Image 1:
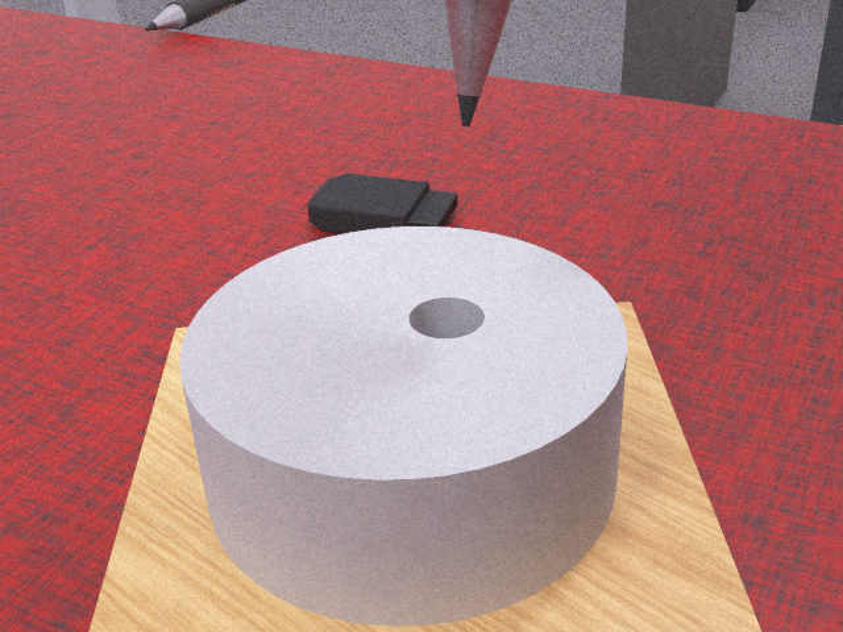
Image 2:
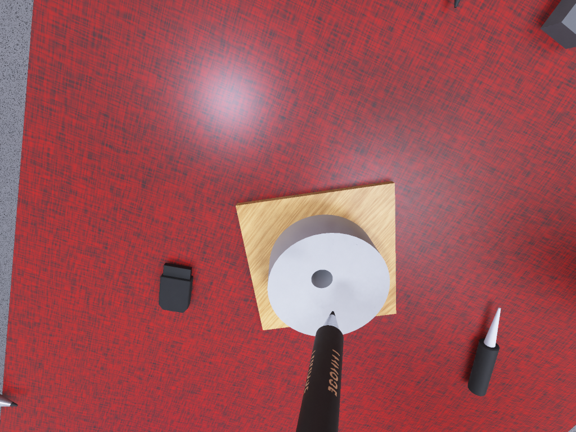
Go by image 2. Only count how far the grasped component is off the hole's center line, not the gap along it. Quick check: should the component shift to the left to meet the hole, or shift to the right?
It should shift to the left.
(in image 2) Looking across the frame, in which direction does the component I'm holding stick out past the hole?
To the right.
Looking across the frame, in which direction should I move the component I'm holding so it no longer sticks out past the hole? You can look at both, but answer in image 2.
To the left.
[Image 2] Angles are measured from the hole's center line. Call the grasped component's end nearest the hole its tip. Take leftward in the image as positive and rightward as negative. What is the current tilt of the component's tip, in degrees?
-11.9°
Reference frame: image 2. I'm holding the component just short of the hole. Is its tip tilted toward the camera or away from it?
Away from the camera.
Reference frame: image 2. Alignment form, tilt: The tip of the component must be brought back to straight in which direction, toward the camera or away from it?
The tip must be brought back 9.0° toward the camera.
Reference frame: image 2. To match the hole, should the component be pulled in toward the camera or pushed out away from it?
Pushed out
